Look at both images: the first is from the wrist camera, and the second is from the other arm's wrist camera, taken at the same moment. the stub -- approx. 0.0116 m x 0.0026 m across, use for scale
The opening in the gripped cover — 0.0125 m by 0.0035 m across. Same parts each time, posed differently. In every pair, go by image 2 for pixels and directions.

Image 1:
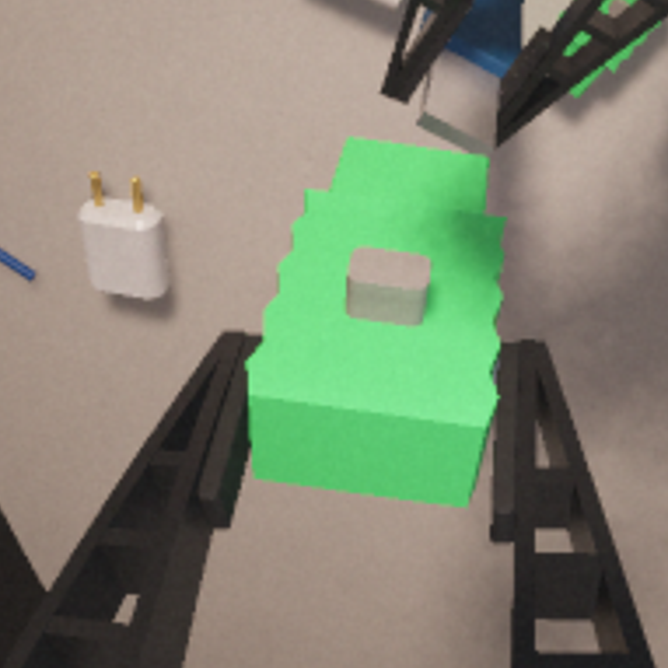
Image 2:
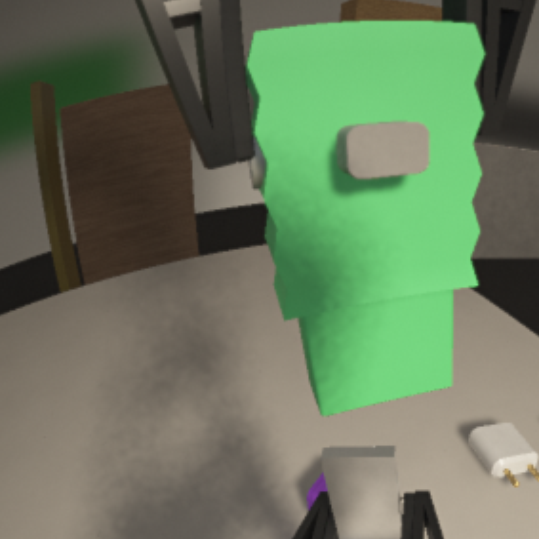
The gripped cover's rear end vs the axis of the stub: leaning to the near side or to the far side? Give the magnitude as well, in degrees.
0°
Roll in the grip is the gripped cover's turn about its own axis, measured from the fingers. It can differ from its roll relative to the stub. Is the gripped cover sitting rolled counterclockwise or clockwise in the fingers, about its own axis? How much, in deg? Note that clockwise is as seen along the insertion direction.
9° clockwise
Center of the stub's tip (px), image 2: (357, 451)

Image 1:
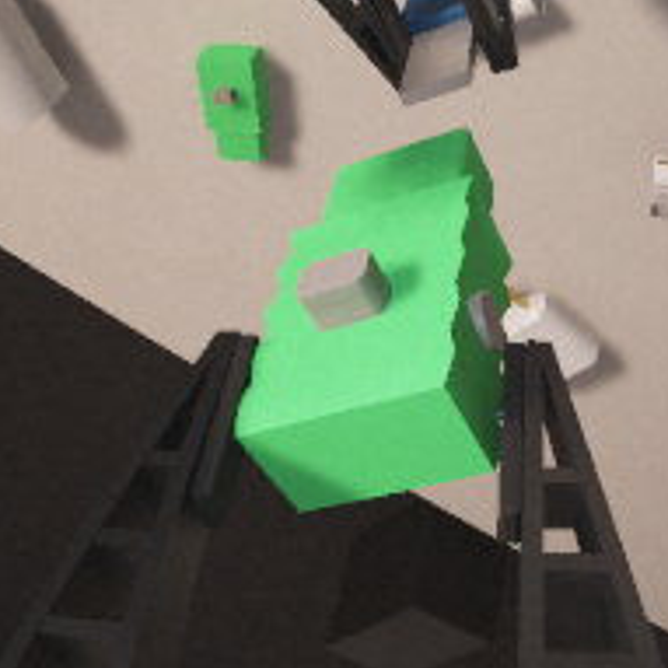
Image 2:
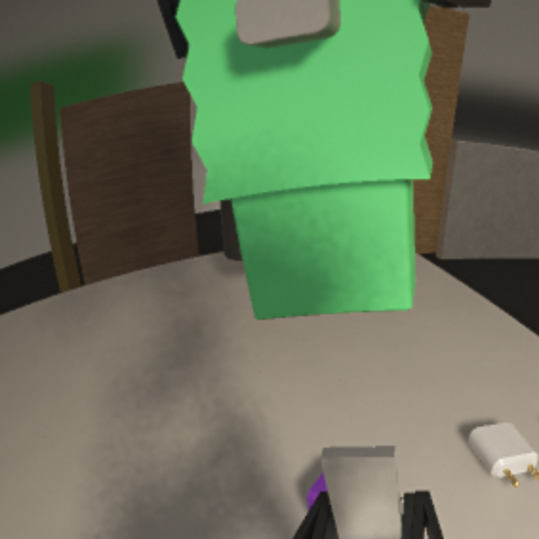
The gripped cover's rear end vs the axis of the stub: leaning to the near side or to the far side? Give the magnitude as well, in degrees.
0°
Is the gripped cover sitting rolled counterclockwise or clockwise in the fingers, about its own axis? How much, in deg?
22° counterclockwise
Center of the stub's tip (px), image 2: (357, 451)

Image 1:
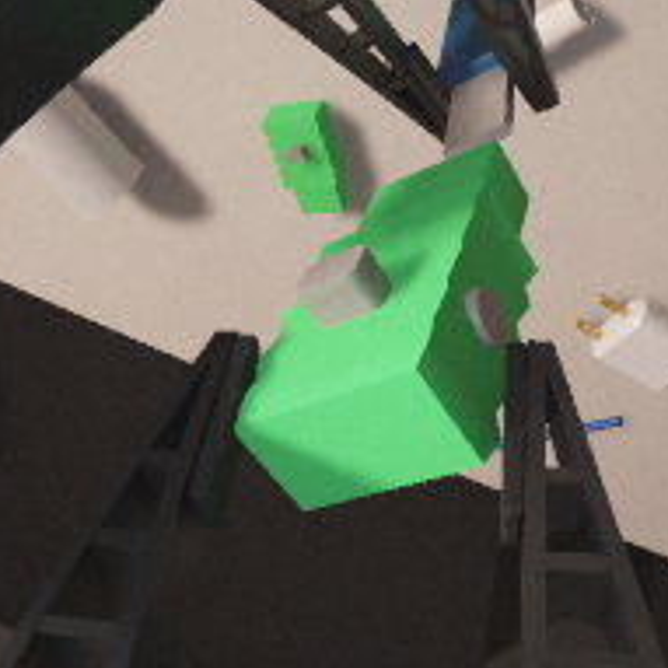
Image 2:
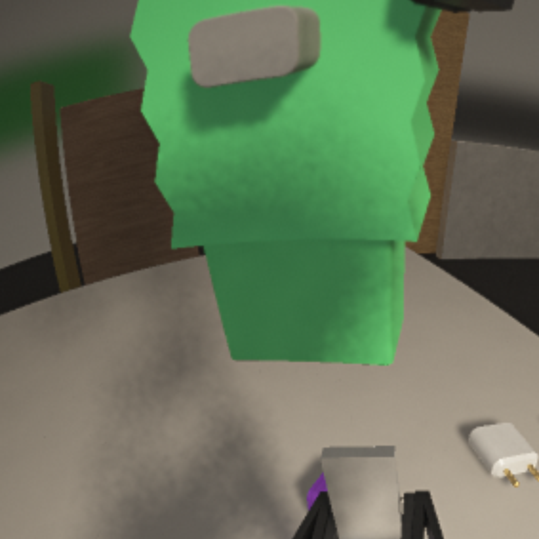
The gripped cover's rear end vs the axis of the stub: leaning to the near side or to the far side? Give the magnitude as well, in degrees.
8° to the near side
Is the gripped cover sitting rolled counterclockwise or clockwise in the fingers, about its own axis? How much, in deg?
29° counterclockwise
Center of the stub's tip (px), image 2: (357, 451)

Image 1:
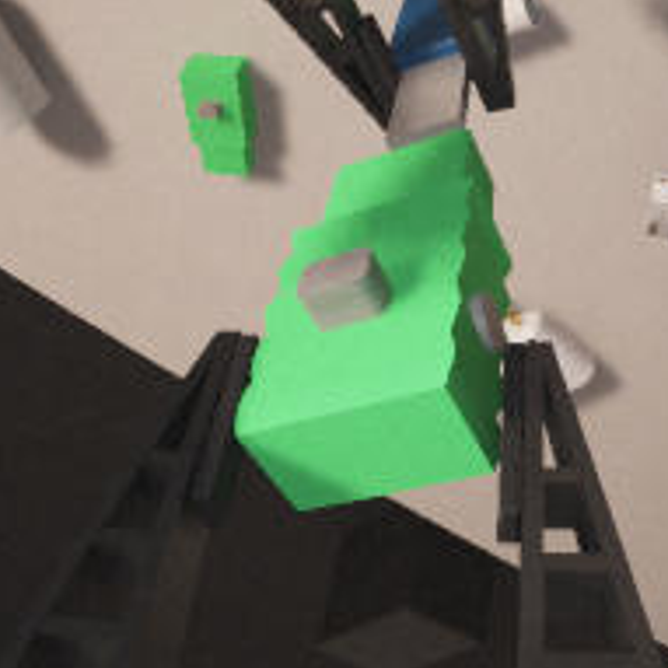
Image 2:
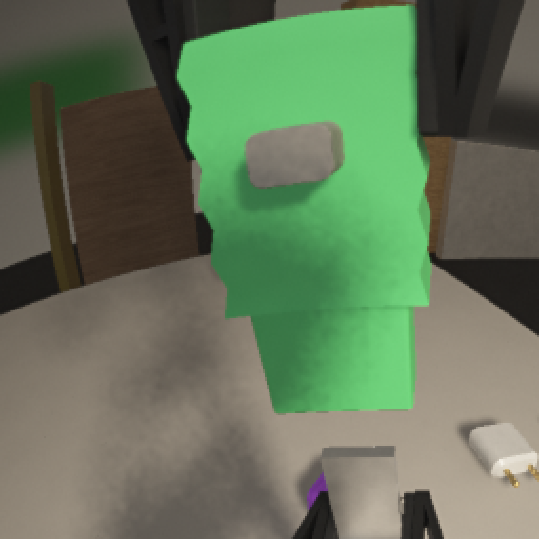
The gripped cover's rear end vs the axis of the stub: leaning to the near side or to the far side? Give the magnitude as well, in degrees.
1° to the near side
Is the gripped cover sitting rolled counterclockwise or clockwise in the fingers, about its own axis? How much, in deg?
21° counterclockwise
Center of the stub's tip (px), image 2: (357, 451)
